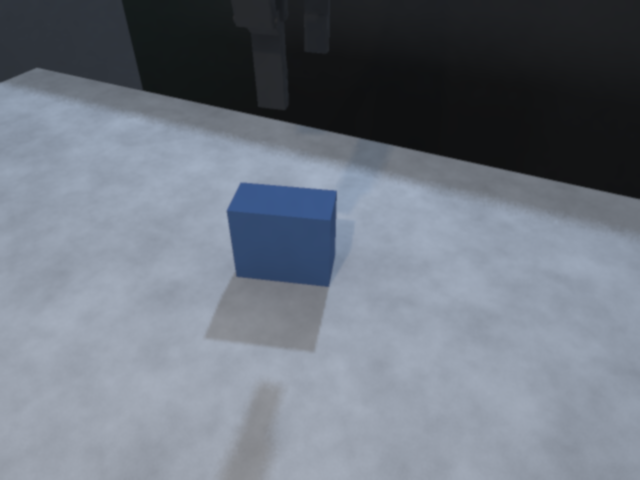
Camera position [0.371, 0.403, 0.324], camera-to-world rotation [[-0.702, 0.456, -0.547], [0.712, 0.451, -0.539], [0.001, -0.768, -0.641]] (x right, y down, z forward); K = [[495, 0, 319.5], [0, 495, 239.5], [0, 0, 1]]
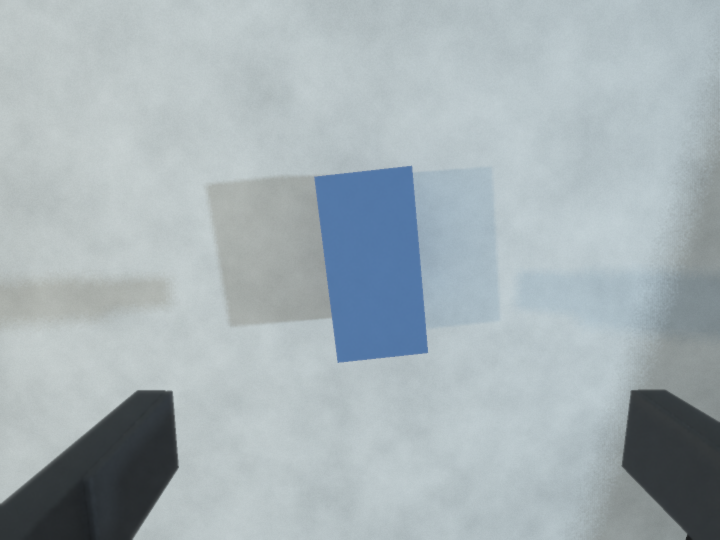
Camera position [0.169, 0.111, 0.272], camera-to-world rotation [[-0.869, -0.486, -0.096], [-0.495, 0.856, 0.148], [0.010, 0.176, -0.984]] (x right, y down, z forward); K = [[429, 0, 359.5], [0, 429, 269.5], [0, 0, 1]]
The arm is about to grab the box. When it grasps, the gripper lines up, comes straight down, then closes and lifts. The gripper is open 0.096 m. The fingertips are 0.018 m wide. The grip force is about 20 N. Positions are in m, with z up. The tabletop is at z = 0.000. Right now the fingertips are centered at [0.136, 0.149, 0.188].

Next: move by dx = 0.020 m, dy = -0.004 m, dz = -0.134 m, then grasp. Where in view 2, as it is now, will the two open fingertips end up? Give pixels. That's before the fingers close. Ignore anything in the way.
[251, 265] and [437, 265]

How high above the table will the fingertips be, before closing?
0.053 m

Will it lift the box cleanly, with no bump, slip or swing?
Yes

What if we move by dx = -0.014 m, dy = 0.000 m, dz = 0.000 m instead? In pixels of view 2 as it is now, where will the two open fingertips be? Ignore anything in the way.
[235, 458] and [677, 457]
